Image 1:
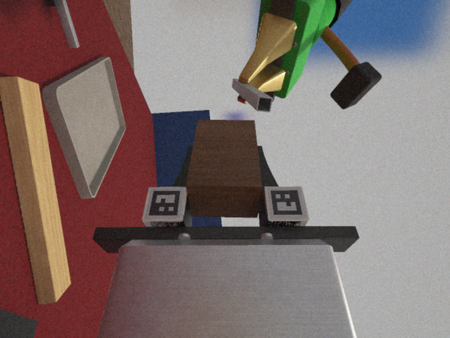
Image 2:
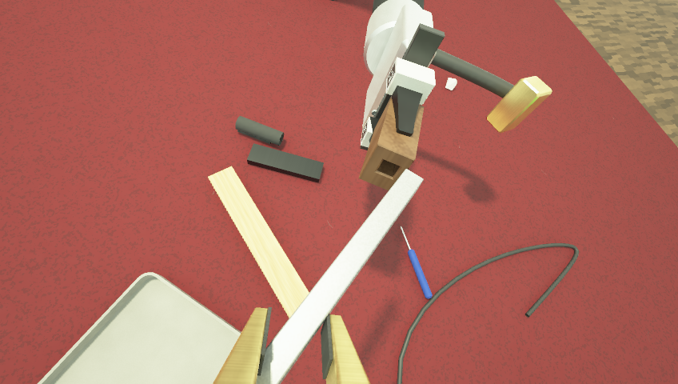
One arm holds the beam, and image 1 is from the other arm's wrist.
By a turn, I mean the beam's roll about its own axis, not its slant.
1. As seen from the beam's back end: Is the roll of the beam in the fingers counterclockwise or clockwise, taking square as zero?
Counterclockwise

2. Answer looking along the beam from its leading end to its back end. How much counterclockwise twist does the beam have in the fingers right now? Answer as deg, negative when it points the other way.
-11

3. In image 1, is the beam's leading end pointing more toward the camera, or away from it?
Toward

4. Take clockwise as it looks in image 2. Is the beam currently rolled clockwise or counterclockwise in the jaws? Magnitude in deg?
Counterclockwise, 11°
